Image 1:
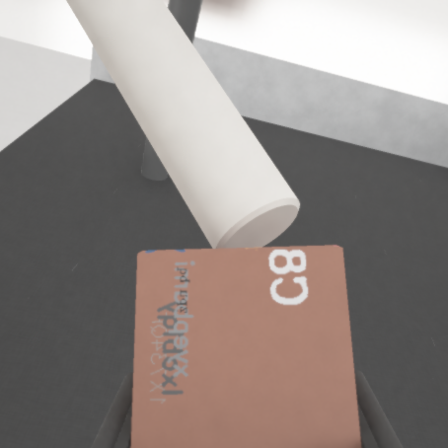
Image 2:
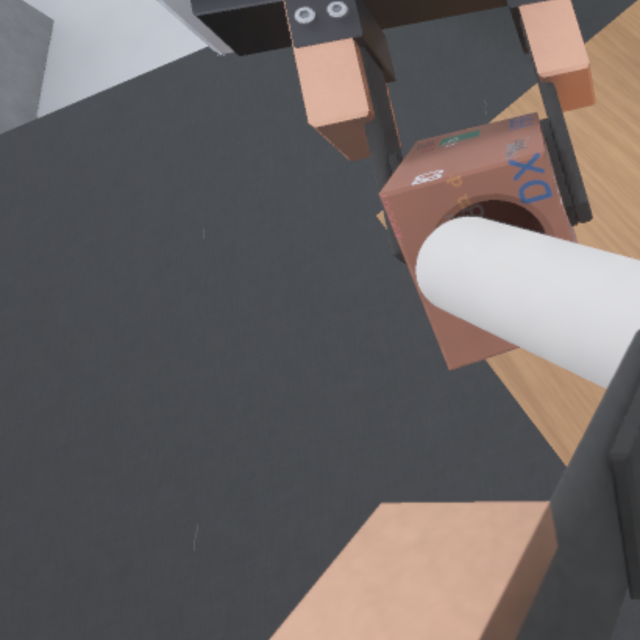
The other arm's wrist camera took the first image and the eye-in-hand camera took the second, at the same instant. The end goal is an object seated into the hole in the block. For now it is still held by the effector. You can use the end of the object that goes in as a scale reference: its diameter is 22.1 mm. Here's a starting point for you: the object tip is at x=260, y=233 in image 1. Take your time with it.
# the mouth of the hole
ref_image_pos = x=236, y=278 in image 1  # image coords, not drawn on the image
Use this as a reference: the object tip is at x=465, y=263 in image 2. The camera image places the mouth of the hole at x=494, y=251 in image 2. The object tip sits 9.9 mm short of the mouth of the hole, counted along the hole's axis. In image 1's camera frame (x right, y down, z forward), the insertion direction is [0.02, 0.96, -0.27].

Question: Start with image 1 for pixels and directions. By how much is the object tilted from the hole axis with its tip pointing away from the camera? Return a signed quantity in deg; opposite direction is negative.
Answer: -1
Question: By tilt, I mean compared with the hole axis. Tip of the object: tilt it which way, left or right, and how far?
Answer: 28° to the left
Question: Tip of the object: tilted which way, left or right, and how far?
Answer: 28° to the right
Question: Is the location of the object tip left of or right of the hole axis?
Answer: Right
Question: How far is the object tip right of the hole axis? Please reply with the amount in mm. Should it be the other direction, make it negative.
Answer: 5.8
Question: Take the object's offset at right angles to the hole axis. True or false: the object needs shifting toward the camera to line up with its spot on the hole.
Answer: False
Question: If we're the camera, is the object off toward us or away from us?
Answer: toward us
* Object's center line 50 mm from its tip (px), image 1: x=161, y=77
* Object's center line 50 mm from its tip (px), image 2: x=585, y=308
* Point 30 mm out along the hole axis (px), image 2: x=491, y=295
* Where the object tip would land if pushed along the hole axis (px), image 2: x=467, y=250
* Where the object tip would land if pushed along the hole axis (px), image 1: x=261, y=274
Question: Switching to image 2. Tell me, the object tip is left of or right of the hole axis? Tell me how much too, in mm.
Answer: Left, 6.1 mm
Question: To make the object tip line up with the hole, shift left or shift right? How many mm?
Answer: Right, 6.1 mm
